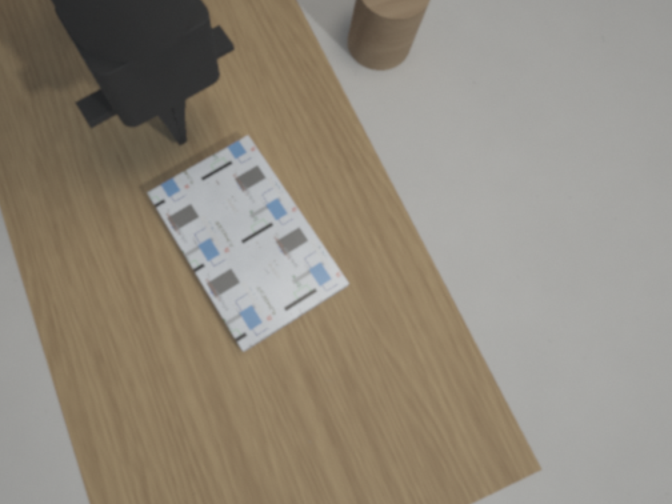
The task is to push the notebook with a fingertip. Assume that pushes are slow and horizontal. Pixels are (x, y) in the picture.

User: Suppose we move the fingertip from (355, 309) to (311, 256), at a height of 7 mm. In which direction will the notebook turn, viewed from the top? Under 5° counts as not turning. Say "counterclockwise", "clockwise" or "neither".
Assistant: counterclockwise
